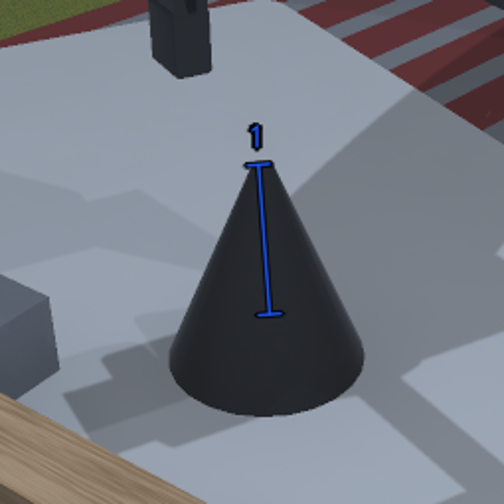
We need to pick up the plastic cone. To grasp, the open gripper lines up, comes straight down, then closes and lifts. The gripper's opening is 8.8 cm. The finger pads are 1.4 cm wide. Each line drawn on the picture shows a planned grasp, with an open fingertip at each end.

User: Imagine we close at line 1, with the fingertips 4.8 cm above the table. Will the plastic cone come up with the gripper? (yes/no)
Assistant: yes
